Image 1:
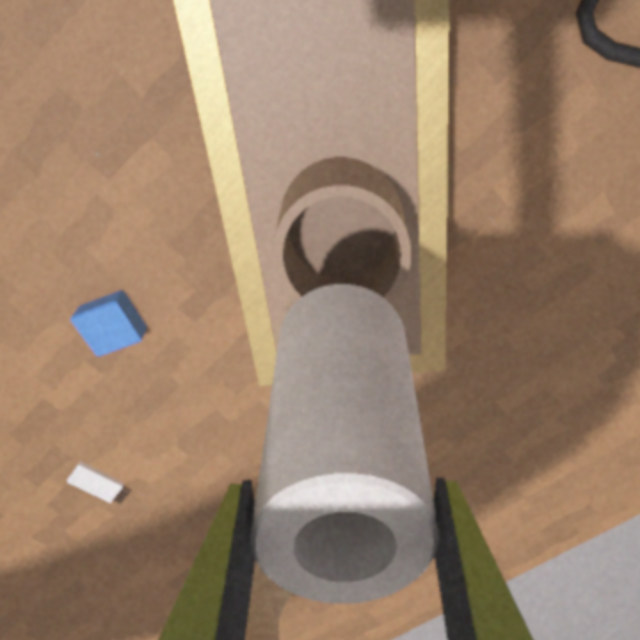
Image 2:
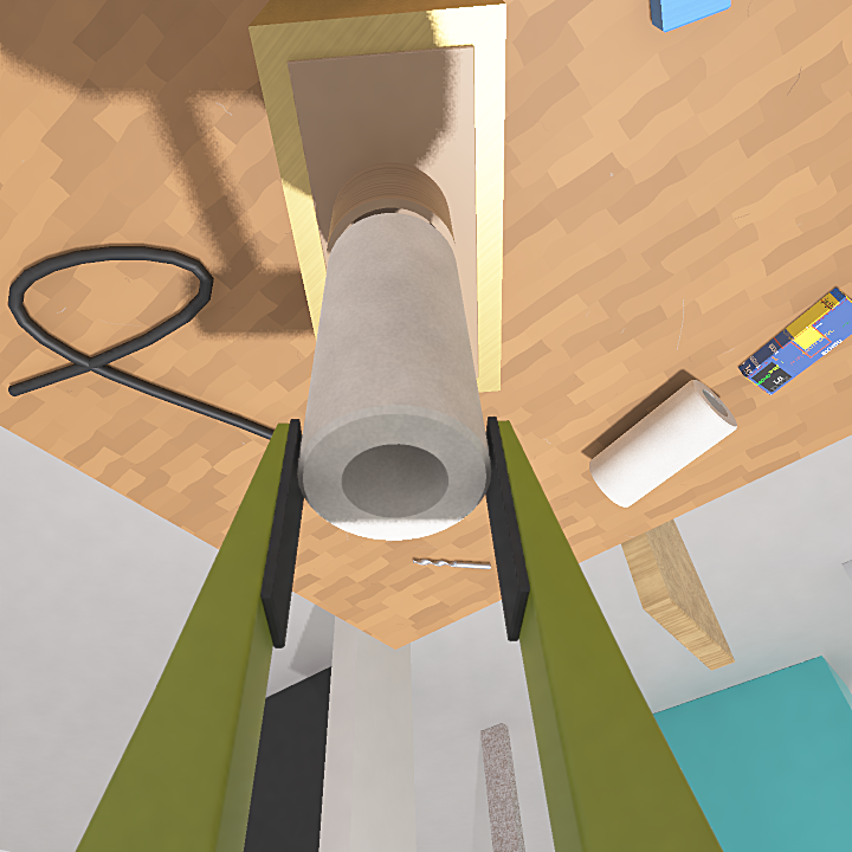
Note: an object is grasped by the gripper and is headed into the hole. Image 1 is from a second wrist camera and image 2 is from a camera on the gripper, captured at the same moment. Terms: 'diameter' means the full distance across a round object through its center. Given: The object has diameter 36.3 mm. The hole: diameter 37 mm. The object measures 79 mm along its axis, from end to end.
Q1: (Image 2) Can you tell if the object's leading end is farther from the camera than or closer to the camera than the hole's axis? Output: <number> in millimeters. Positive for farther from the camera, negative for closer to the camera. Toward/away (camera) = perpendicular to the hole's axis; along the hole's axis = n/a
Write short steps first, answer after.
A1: Image 2: leading end at x=392, y=275, hole at x=391, y=262
Image 1: leading end at x=342, y=344, hole at x=342, y=258
Let g be the gap along the axis, d the offset away from image 2's camera, and s the offset to the right in image 2
s ≈ 0.2 mm
In image 2 it looks 3.6 mm out along the axis: 0.46 g + 0.89 d = 3.6
In image 1 it looks 23.3 mm out along the axis: 0.37 g - 0.93 d = 23.3
Solving: g = 31.8 mm, d = -12.4 mm
So: -12.4

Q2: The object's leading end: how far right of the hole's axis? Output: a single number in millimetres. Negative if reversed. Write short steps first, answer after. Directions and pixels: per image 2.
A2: Leading end at x=392, y=275, hole at x=391, y=262
Gap along the axis ≈ 31.7 mm
Pushed straight in, it lands at x=392, y=226
Its miss has a component of 0.6 px right
Scale that way ≈ 3.1 px/mm
Offset = 0.6 / 3.1 = 0.2 mm
So: 0.2
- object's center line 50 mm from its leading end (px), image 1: x=344, y=454
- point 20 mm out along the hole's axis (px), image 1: x=342, y=285
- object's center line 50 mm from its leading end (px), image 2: x=394, y=386
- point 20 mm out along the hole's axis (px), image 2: x=392, y=293
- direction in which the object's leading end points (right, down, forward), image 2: [-0.04, -0.66, 0.75]
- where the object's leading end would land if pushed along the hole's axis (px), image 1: x=342, y=296
